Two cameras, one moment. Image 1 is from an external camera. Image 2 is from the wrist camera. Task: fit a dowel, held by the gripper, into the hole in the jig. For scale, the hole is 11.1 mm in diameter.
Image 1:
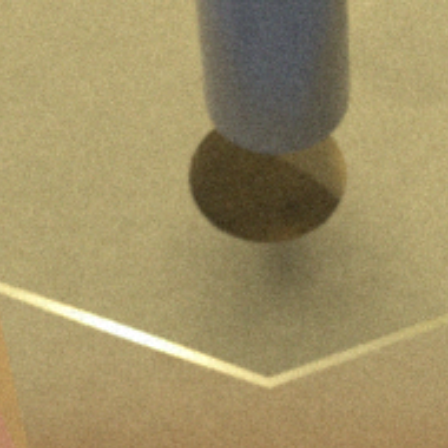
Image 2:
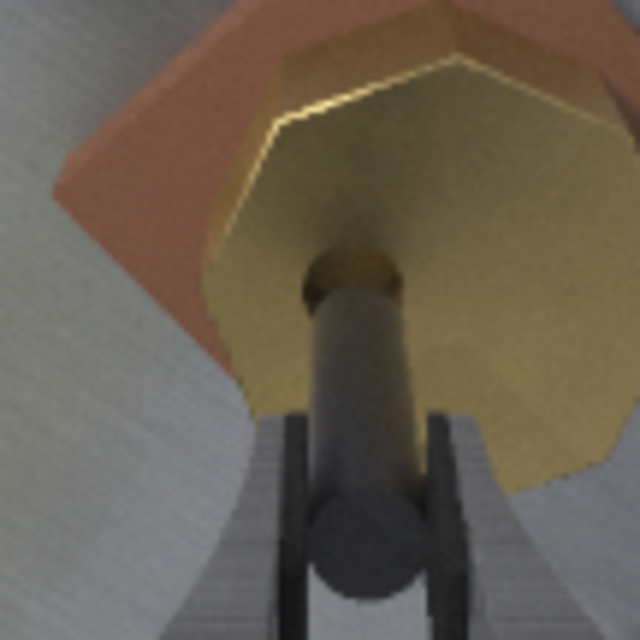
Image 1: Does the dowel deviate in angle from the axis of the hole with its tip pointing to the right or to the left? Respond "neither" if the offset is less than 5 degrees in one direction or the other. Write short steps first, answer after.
Tip at (276, 92)
10 mm back along its center line: (271, 3)
If it were straight, that would be at (271, 3)
The difference has a component of 0.4 px to the right
At about 15.4 px/mm, that's 0.4 / 15.4 = 0.0 mm
Its rear end leans asin(0.0 / 10) = 0° that way
So: neither
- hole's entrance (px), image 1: (267, 175)
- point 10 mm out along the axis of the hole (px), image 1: (261, 93)
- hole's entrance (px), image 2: (353, 291)
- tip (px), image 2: (358, 331)
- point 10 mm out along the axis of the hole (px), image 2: (354, 323)
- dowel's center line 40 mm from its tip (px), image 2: (366, 503)
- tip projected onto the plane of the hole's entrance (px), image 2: (356, 299)
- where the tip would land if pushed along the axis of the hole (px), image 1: (281, 171)

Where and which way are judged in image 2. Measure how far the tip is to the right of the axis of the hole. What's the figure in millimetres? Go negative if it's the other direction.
0.3

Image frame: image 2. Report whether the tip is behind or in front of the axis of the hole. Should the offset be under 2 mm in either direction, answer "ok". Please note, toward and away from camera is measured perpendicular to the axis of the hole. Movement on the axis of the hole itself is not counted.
ok

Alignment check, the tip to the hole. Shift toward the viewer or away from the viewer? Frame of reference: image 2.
toward
